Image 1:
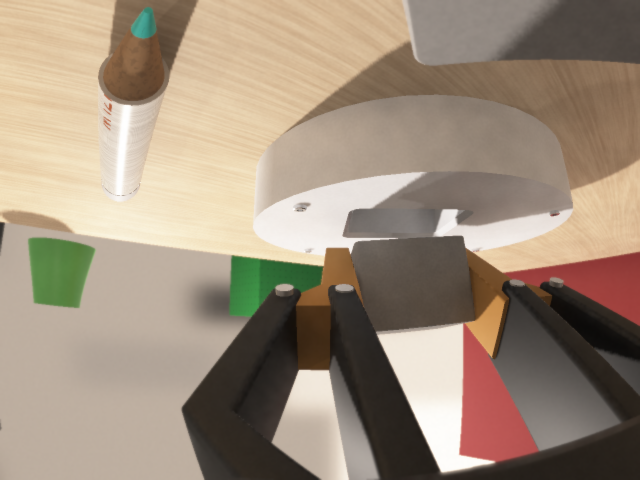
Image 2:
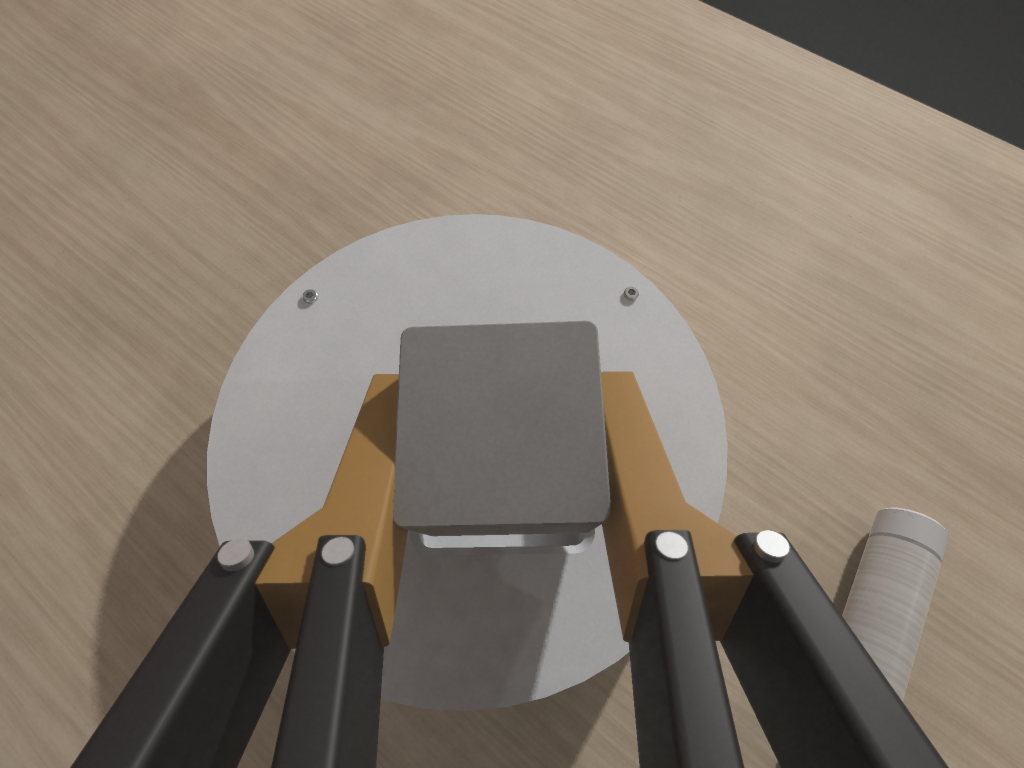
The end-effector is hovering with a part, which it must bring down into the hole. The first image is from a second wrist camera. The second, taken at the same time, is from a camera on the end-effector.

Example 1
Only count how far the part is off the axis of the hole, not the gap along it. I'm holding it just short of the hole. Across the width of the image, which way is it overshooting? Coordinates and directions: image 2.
To the right.
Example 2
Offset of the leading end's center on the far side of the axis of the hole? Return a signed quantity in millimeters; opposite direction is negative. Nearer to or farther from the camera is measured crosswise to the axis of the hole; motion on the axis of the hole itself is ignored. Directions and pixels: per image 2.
0
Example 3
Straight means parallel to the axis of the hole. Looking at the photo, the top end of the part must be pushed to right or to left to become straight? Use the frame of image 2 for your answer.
right
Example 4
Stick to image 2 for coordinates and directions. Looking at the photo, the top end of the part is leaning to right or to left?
left
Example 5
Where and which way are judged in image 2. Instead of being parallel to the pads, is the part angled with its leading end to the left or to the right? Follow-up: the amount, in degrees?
Right, 3 degrees
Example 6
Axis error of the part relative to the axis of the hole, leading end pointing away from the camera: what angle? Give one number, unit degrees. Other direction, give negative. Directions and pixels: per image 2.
+6
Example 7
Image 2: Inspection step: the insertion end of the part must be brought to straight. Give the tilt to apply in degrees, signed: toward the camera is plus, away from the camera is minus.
6°
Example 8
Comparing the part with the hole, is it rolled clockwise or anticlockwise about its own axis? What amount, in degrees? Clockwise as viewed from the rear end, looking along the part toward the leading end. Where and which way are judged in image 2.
0 degrees
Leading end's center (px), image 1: (399, 253)
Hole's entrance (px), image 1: (402, 225)
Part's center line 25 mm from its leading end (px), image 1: (407, 320)
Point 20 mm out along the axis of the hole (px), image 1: (404, 278)
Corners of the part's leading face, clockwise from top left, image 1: (354, 240), (465, 234), (432, 262), (346, 268)
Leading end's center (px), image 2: (507, 449)
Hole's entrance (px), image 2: (502, 463)
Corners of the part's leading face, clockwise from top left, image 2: (428, 375), (584, 370), (595, 532), (423, 536)
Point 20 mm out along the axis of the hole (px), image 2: (501, 437)
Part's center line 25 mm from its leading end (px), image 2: (500, 423)
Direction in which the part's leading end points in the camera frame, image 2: [0.04, 0.31, 0.95]
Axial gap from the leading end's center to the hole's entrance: 11 mm
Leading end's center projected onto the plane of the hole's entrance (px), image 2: (507, 462)
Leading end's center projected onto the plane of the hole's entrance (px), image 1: (398, 225)
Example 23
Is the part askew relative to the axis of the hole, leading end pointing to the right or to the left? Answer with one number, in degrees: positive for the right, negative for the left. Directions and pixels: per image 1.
-4
